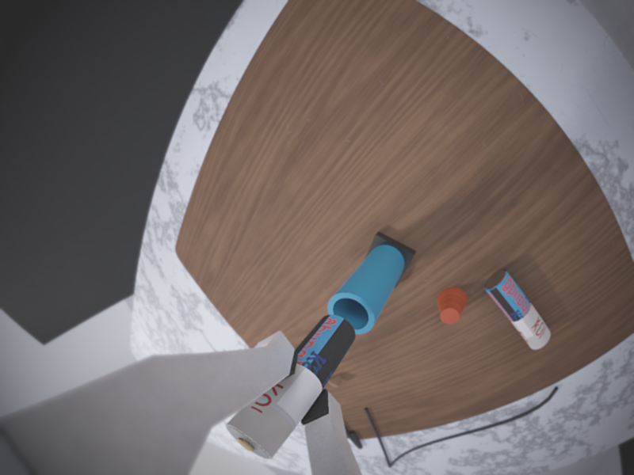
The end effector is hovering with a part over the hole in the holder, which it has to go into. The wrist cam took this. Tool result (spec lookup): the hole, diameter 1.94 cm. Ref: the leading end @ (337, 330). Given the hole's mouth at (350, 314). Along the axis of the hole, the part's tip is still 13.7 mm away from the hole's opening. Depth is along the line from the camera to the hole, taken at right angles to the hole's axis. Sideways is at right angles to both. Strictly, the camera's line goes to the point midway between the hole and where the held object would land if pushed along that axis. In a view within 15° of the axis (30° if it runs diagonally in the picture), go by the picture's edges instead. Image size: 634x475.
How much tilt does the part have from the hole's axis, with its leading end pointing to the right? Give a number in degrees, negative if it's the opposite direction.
-1
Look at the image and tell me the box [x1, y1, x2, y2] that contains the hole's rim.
[333, 297, 368, 329]
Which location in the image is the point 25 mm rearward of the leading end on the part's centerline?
(310, 367)
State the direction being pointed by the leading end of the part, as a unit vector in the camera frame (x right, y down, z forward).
[0.48, -0.34, 0.81]
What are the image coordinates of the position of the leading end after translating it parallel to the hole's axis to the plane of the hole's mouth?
(349, 313)
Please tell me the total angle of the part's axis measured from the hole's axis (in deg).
1
